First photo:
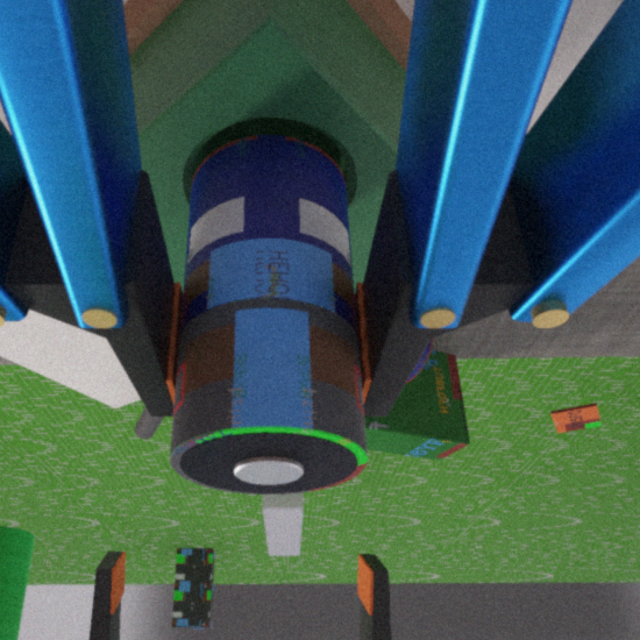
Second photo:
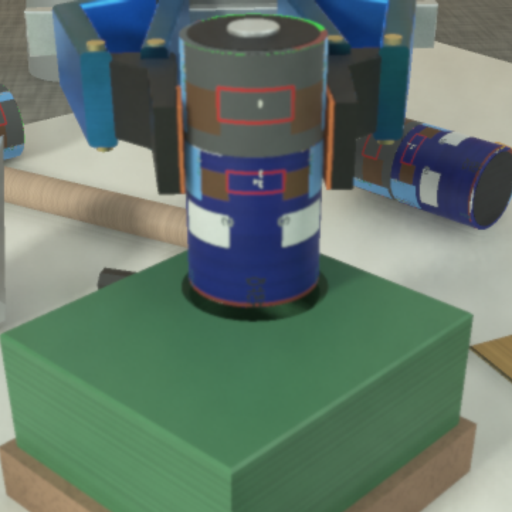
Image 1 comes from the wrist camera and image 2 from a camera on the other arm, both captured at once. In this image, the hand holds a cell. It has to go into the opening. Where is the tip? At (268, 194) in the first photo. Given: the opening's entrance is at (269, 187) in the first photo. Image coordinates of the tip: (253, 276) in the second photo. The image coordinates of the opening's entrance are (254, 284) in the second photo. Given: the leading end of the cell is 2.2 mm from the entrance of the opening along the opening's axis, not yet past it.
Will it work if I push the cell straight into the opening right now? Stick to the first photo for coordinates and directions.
Yes. It's lined up and straight, so guide it straight in.
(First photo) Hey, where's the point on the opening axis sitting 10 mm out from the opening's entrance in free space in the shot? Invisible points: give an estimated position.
(270, 223)
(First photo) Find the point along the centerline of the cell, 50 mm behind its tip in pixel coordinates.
(268, 407)
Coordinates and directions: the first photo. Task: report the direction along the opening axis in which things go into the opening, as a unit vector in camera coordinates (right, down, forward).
[0.00, -0.88, 0.48]
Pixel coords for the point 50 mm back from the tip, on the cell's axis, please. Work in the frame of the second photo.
(253, 80)
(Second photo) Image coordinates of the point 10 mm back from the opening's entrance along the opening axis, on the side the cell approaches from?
(254, 249)
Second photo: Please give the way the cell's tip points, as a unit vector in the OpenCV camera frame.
[0.00, 0.83, 0.55]
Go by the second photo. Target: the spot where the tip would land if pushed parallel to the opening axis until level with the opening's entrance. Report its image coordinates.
(253, 284)
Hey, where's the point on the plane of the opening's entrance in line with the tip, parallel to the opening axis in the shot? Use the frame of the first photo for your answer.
(268, 187)
